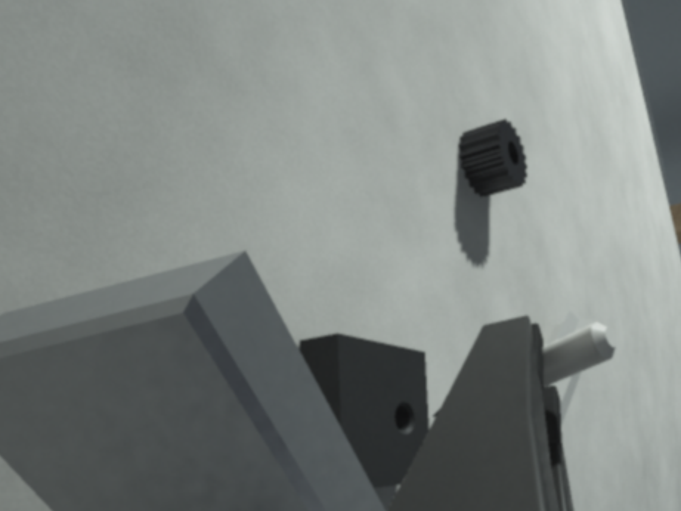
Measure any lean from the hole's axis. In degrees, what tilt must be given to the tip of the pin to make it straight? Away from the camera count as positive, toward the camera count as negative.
-10°
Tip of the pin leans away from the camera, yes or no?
Yes
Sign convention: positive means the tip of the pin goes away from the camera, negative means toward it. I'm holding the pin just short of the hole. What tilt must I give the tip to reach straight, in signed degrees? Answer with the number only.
-10
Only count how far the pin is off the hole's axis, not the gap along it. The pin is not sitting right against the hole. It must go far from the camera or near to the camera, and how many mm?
Far from the camera, by 3 mm.
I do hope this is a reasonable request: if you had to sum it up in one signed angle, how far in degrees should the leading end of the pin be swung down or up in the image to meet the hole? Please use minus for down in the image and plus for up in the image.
+13°
